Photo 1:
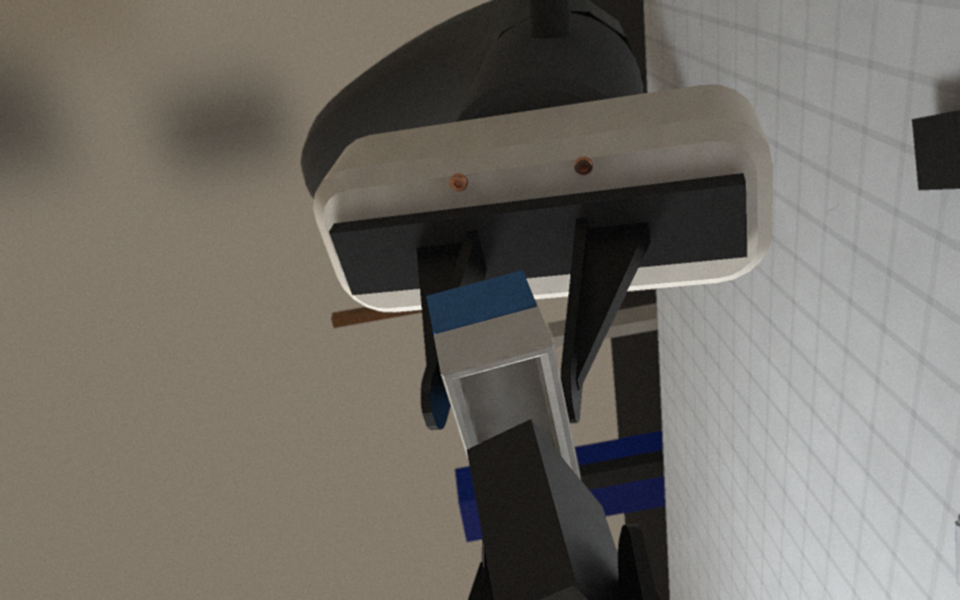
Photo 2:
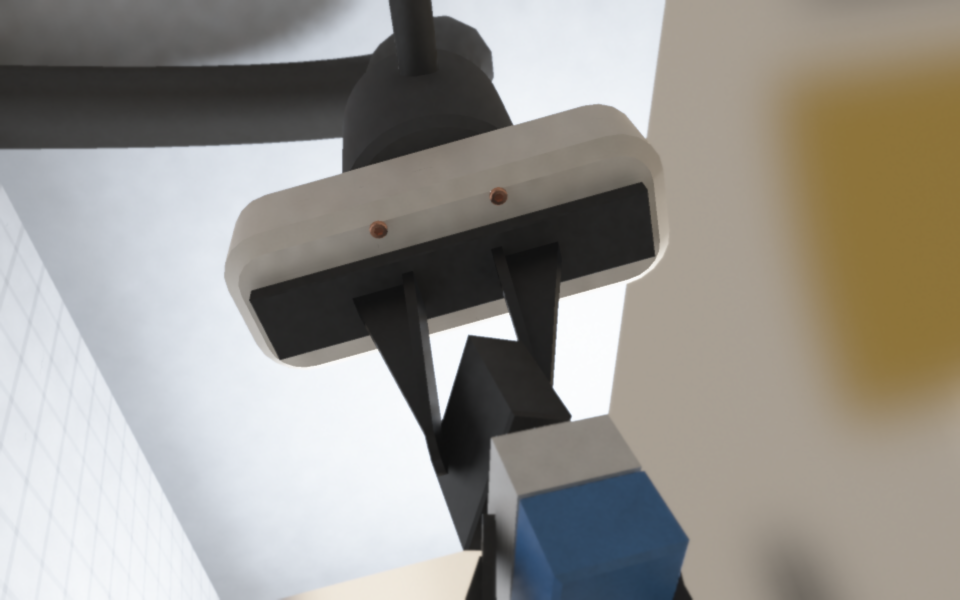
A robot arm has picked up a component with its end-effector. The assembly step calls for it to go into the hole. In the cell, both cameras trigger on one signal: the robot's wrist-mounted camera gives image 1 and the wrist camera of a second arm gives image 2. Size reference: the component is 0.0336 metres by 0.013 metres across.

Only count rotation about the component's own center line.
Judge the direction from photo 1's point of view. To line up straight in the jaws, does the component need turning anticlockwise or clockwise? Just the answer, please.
clockwise

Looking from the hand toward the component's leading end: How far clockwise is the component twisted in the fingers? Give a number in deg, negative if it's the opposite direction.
-31

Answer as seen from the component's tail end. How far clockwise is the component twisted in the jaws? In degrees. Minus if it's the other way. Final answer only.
-31
